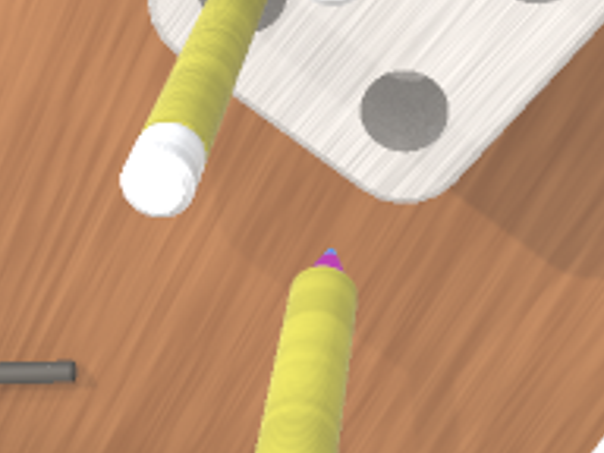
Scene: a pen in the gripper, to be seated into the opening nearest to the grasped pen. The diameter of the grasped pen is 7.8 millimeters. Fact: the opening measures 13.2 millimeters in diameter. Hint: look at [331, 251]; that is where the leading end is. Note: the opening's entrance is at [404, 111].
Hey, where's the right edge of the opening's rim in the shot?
[448, 117]
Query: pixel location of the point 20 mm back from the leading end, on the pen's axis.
[316, 339]
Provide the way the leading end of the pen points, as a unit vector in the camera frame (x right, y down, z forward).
[0.11, -0.47, 0.88]
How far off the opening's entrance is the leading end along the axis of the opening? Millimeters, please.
44 mm
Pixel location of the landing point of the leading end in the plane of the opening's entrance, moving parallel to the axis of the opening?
[356, 109]
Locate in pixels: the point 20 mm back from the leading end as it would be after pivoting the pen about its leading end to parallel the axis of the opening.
[316, 339]
